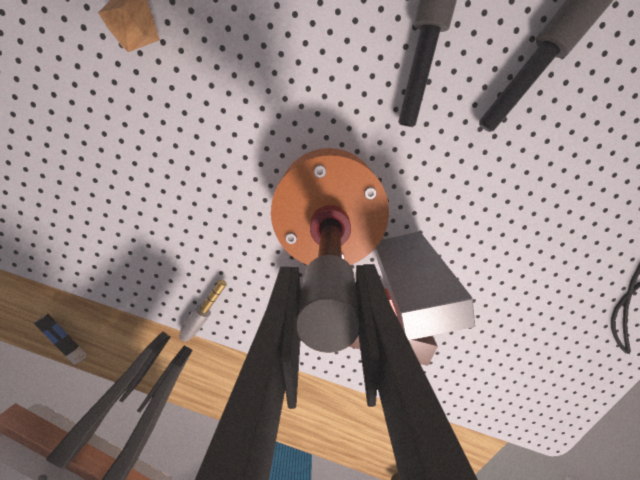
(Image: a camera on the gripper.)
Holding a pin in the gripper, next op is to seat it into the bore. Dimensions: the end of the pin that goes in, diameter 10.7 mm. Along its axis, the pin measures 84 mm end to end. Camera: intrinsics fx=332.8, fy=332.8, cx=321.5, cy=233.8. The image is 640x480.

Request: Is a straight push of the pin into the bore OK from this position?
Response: Yes. It's lined up and straight, so push it straight in.
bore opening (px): (330, 229)
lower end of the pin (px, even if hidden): (330, 233)
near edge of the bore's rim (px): (329, 218)
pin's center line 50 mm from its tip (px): (329, 275)
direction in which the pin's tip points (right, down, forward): [0.04, -0.33, 0.94]
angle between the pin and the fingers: 12°
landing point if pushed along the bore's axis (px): (330, 229)
